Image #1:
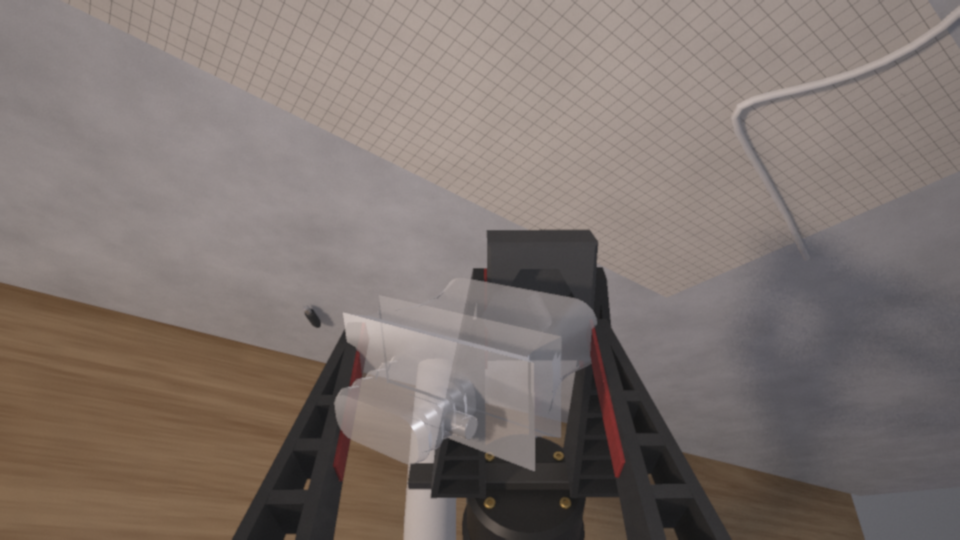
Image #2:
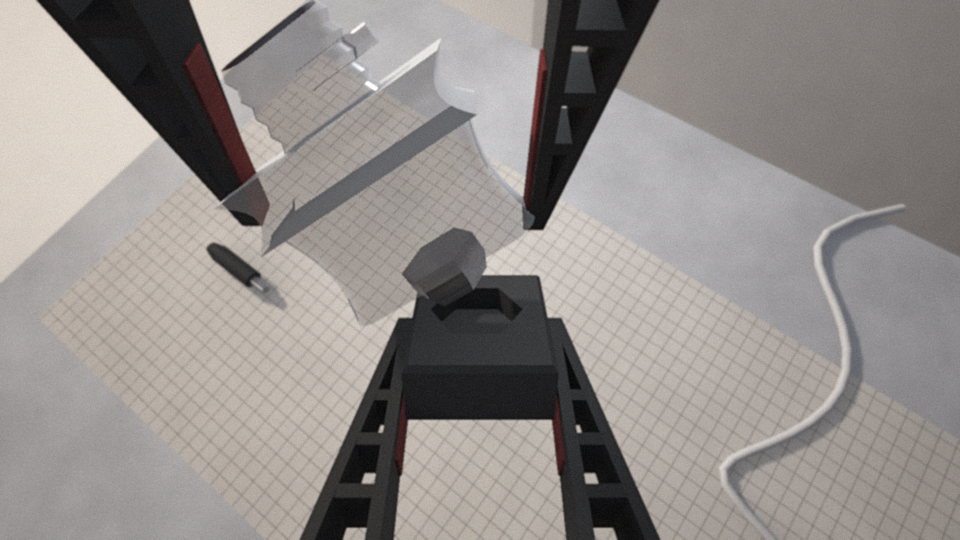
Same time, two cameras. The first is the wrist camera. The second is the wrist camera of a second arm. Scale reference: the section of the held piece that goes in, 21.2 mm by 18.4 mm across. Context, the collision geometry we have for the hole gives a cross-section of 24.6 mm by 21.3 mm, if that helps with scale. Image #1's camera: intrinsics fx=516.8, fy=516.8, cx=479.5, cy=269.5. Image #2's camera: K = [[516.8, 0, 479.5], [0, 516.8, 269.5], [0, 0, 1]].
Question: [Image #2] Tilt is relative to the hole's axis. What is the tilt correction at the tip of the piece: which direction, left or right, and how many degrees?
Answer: Left, 32.5°
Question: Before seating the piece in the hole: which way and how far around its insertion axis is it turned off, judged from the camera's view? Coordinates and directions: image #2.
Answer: counterclockwise 2.3°
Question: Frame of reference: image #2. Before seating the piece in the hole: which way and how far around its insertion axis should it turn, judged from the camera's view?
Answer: clockwise 2.3°
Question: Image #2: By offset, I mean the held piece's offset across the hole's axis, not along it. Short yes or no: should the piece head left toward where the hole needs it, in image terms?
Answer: No
